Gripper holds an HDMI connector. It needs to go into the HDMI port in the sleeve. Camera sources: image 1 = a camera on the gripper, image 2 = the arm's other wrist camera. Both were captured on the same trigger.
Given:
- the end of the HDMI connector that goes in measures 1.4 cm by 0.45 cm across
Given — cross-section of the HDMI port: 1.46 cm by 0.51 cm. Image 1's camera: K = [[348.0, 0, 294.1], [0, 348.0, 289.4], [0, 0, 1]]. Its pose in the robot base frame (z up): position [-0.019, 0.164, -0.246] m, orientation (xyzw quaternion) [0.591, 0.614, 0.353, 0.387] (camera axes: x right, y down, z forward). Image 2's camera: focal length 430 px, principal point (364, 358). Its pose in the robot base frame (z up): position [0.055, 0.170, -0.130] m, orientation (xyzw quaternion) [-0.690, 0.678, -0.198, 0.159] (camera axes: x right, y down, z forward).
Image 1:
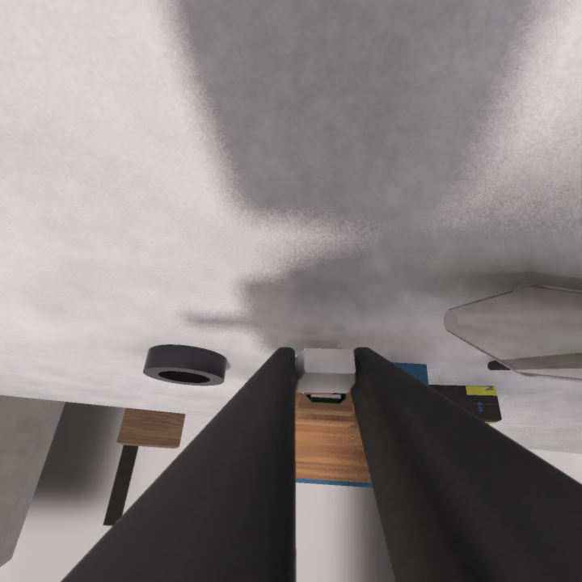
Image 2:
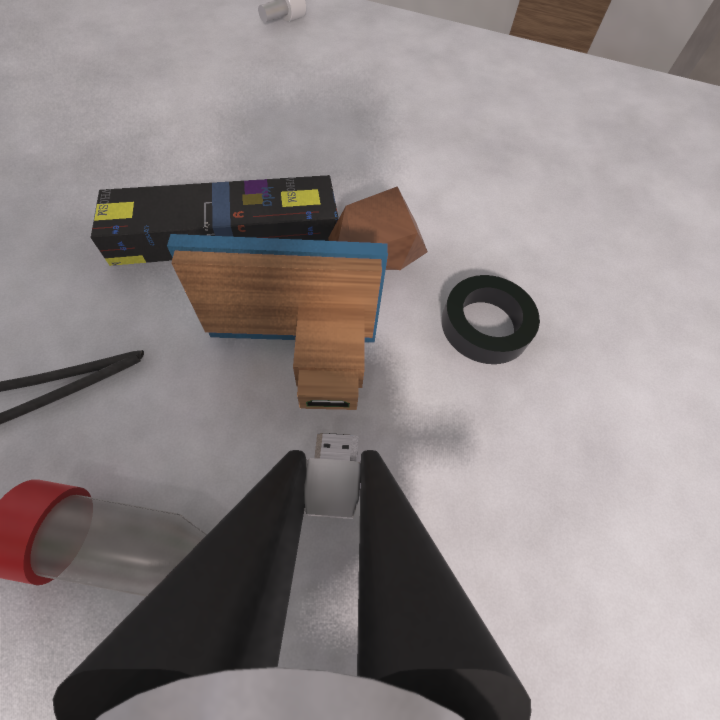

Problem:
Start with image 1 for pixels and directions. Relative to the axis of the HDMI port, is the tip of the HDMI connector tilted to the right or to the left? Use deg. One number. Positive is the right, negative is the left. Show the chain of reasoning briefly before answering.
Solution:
Tip at (317, 388)
20 mm back along its center line: (326, 368)
If it were straight, that would be at (321, 374)
The difference has a component of 4.8 px to the right
At about 3.37 px/mm, that's 4.8 / 3.37 = 1.4 mm
Its tail end leans asin(1.4 / 20) = 4° that way, so its tip points to the left
So: -4

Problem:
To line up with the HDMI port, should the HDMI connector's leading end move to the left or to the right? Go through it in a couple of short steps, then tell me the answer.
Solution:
Tip at (317, 388), HDMI port at (326, 395)
Gap along the axis ≈ 11.5 mm
Pushed straight in, it lands at (315, 394)
Its miss has a component of 10.2 px to the left
Scale that way ≈ 2.66 px/mm
Offset = 10.2 / 2.66 = 3.8 mm
So: Right

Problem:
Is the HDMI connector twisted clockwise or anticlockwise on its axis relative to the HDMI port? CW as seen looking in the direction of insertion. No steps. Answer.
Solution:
Anticlockwise

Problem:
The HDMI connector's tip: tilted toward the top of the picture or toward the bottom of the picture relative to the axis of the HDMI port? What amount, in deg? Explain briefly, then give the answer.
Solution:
Tip at (317, 388)
20 mm back along its center line: (326, 368)
If it were straight, that would be at (321, 374)
The difference has a component of 6.7 px toward the top of the picture
At about 3.37 px/mm, that's 6.7 / 3.37 = 2.0 mm
Its tail end leans asin(2.0 / 20) = 6° that way, so its tip points toward the bottom of the picture
So: 6° down
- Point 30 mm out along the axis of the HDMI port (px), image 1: (334, 377)
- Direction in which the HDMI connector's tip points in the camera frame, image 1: [-0.07, 0.54, 0.84]
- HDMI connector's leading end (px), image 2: (337, 435)
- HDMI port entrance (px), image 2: (327, 403)
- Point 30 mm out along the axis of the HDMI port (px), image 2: (323, 490)
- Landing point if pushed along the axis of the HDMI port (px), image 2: (338, 403)

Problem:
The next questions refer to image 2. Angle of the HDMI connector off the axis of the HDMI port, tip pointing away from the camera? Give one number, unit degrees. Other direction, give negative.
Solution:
-6

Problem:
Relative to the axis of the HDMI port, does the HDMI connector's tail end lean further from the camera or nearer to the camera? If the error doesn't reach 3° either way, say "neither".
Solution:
Further
